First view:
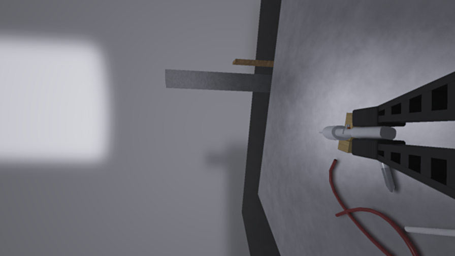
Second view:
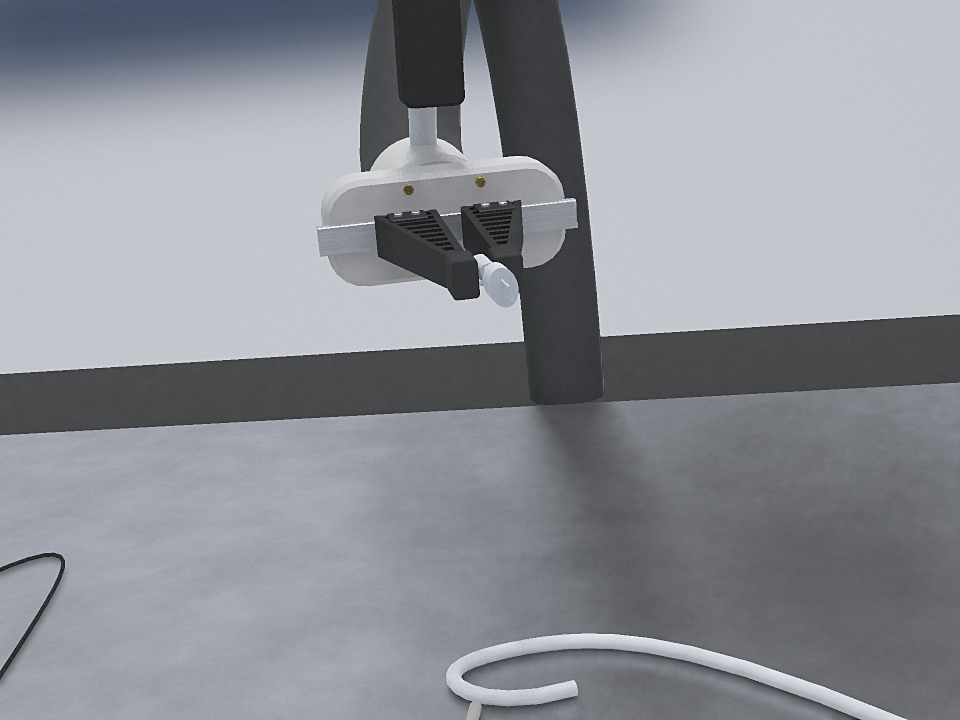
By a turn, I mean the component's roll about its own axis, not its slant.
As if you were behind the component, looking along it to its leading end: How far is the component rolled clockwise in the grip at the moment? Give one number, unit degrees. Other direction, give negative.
10
